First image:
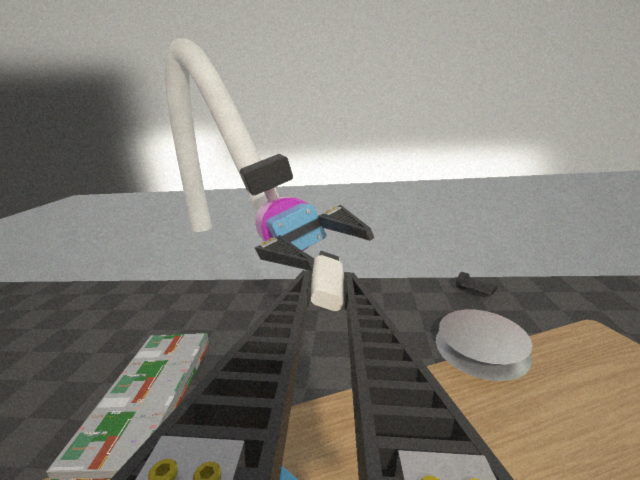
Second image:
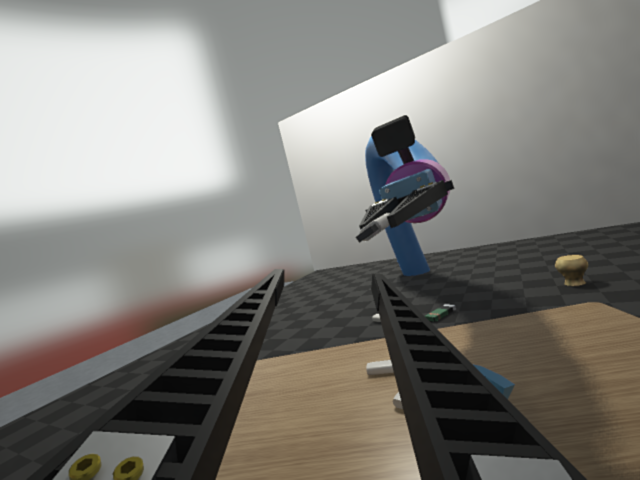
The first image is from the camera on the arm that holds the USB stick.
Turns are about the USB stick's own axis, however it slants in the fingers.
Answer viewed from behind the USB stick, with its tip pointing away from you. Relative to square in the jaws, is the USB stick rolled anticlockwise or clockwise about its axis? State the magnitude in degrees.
18° clockwise
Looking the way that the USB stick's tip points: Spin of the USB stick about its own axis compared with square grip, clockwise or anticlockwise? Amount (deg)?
18° clockwise
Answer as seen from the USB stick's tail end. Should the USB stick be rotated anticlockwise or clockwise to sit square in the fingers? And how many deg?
18° anticlockwise
